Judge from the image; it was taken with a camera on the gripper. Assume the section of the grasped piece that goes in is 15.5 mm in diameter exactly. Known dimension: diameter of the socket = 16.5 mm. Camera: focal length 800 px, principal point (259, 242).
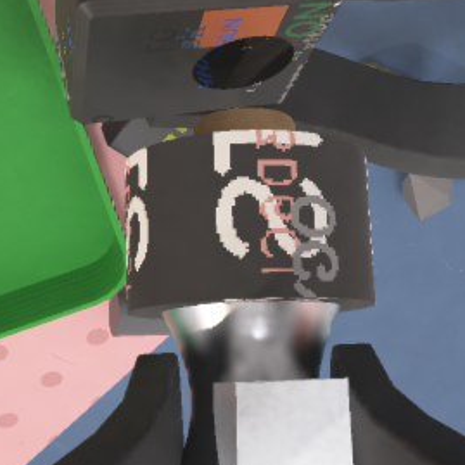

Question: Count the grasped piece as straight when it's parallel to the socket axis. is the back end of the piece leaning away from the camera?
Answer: yes
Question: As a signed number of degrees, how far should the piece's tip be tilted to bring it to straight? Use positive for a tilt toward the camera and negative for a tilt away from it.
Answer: -4°
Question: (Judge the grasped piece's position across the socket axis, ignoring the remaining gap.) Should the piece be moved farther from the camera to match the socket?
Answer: Yes
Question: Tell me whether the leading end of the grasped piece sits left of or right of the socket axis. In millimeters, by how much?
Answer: 2.2 mm left
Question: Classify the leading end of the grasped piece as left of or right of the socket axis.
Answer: left
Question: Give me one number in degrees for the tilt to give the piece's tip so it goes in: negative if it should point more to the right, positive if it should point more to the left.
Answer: +11°
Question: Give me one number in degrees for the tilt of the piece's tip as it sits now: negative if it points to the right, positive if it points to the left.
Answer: -11°
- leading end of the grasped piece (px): (244, 123)
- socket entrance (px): (243, 64)
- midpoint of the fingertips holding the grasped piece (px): (256, 400)
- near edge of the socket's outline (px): (237, 39)
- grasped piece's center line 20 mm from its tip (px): (249, 253)
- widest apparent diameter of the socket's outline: 105 px
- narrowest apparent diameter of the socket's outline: 48 px
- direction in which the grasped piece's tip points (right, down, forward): [-0.04, -0.99, 0.16]
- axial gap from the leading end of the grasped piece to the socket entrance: 10.3 mm
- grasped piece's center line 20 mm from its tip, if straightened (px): (275, 247)
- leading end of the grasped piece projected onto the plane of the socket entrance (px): (229, 63)
